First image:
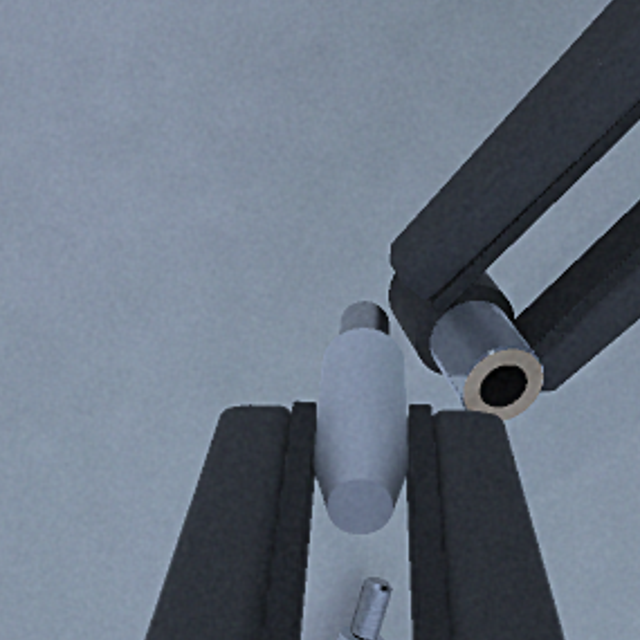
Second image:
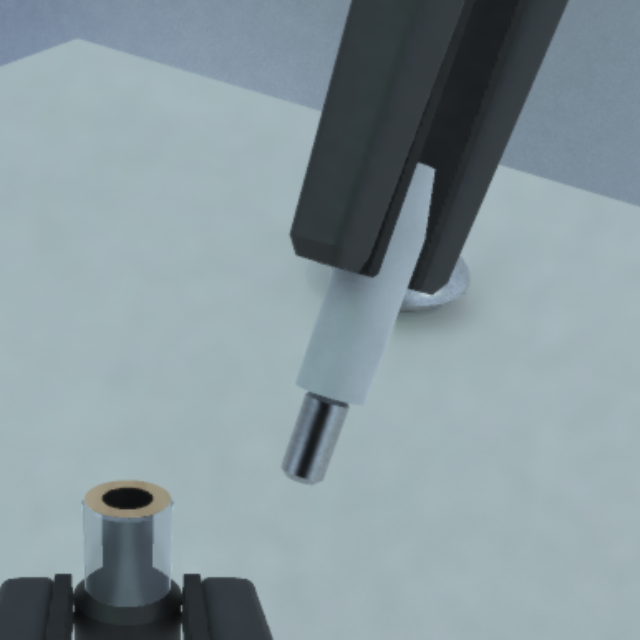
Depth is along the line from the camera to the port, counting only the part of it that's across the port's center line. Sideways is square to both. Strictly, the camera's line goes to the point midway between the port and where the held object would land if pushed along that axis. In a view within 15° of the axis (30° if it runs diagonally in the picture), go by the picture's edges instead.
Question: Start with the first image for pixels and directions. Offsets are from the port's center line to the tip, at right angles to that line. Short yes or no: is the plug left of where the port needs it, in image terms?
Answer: Yes

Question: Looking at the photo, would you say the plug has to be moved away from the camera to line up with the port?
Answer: Yes

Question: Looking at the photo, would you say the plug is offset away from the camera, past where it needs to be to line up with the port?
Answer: No

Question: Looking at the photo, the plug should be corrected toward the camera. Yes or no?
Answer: No

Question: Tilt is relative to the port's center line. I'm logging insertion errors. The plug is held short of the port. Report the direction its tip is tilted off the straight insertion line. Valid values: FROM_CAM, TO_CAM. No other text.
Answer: FROM_CAM

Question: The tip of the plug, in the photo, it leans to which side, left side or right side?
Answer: right

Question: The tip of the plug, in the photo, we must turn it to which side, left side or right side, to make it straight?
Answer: left
